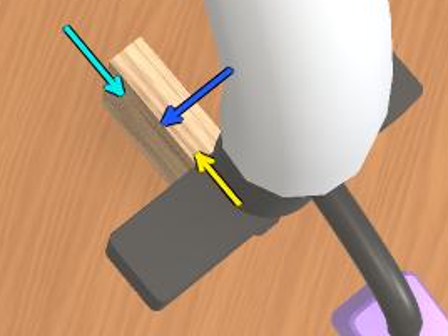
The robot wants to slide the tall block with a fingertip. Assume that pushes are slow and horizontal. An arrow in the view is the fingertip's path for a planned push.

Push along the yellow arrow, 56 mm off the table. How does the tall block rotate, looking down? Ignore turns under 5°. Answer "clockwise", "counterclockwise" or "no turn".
no turn
